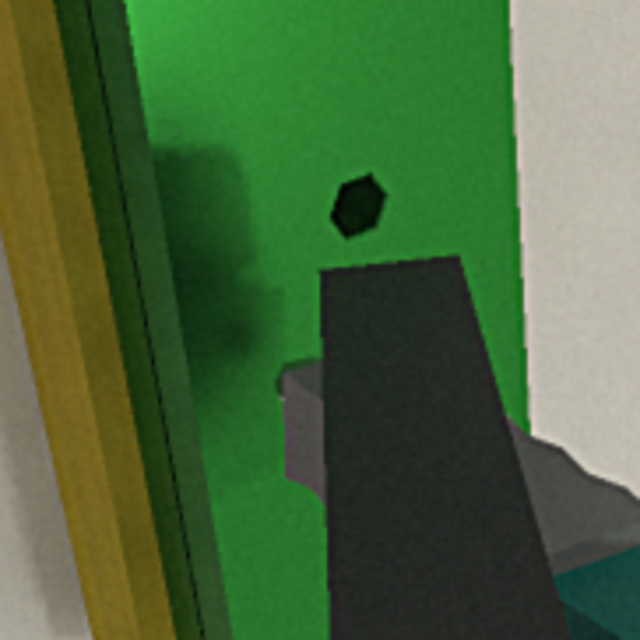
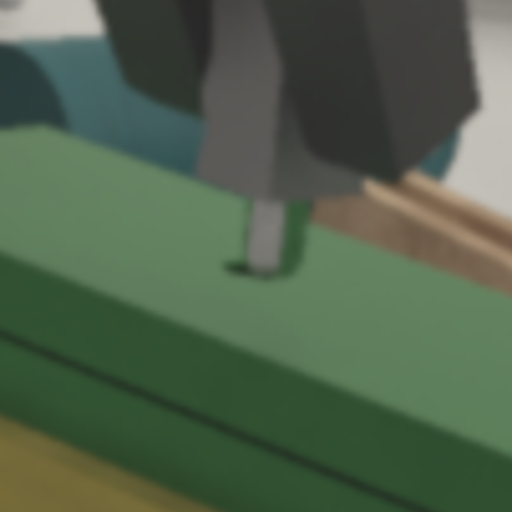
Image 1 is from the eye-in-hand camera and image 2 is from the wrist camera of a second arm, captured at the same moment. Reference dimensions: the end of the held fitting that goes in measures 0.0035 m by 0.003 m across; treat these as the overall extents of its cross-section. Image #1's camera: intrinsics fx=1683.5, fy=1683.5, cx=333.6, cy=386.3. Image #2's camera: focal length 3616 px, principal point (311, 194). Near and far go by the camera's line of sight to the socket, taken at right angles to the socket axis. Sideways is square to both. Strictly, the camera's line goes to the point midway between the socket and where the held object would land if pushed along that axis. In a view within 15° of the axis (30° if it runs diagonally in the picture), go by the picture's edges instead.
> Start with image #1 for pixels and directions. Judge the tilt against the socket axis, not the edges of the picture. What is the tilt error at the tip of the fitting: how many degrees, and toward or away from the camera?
2° away from the camera
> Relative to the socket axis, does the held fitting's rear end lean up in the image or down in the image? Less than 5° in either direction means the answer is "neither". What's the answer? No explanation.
neither
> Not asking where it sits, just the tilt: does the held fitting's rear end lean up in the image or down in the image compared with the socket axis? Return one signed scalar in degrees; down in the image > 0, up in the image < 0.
-1
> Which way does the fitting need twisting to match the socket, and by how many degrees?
Counterclockwise, 8°
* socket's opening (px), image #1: (359, 207)
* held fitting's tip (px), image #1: (293, 377)
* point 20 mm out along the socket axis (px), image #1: (594, 335)
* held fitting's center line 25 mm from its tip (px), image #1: (581, 580)
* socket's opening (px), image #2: (255, 269)
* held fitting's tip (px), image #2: (271, 272)
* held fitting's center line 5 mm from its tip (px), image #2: (280, 182)
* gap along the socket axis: 3 mm
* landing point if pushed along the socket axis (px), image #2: (264, 319)
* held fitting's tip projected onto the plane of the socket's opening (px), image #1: (269, 360)
